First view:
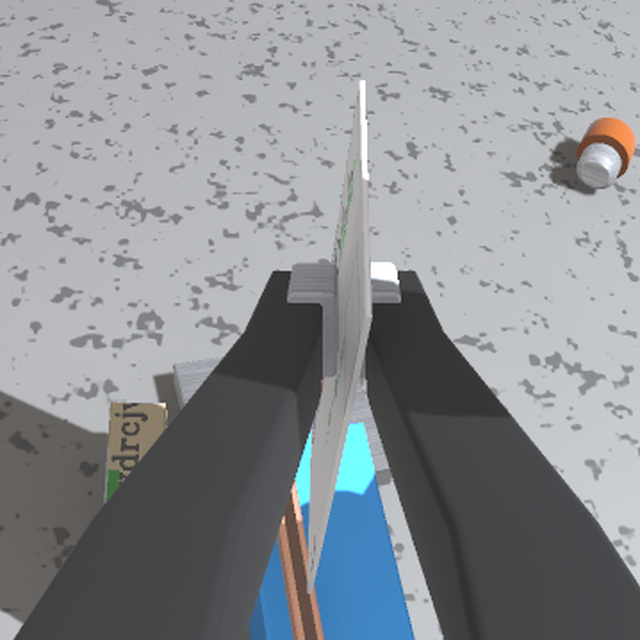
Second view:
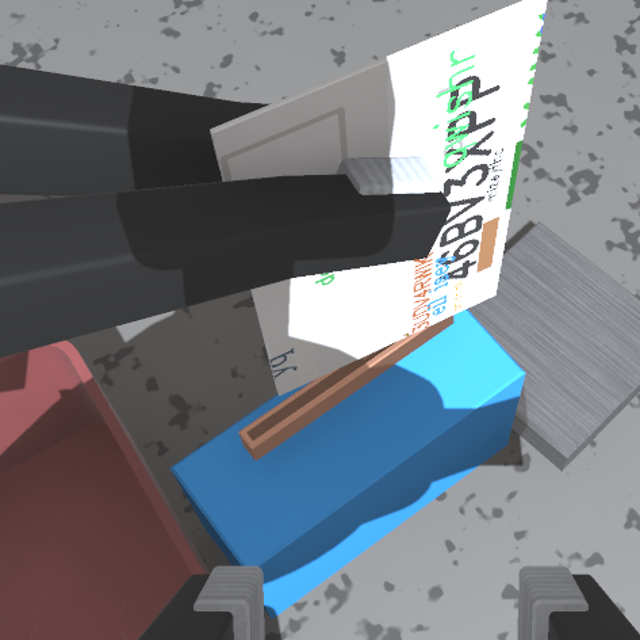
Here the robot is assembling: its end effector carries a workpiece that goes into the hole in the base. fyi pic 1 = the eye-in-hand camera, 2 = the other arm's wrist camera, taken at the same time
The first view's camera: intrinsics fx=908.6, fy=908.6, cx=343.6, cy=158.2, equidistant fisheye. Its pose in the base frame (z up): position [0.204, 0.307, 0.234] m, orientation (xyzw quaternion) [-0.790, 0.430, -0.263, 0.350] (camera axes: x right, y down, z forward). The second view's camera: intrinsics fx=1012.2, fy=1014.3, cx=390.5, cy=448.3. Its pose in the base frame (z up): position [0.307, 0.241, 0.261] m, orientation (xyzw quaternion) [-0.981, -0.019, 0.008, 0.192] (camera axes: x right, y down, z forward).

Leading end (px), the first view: [311, 482]
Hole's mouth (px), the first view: [293, 536]
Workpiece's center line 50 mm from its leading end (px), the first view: [337, 336]
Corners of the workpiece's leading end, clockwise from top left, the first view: [312, 389], [316, 390], [311, 588], [307, 588]
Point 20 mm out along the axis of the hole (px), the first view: [300, 491]
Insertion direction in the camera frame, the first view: [-0.11, 0.78, 0.62]
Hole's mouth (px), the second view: [349, 368]
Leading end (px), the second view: [388, 343]
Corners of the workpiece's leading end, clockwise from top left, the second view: [283, 390], [488, 295], [490, 298], [285, 393]
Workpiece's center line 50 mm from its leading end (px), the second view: [386, 209]
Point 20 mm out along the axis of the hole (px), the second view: [345, 325]
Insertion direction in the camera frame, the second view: [0.01, 0.38, 0.93]
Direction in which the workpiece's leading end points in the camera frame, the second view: [0.01, 0.37, 0.93]
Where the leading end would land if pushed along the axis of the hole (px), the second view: [389, 362]
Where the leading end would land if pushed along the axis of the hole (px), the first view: [308, 503]
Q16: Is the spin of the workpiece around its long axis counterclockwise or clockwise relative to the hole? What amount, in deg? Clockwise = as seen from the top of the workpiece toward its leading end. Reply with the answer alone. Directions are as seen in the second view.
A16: Clockwise, 10°
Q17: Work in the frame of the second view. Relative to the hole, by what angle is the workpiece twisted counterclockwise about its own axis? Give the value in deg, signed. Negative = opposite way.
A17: -10
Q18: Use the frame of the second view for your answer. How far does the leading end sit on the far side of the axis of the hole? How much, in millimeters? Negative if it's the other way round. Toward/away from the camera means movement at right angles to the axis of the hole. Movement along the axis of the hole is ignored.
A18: 0.7
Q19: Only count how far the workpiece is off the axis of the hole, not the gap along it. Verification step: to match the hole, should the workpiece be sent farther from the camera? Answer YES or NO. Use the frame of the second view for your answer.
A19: NO
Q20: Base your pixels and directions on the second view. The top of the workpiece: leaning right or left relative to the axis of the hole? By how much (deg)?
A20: 0°
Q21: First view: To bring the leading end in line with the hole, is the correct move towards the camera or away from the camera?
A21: Towards
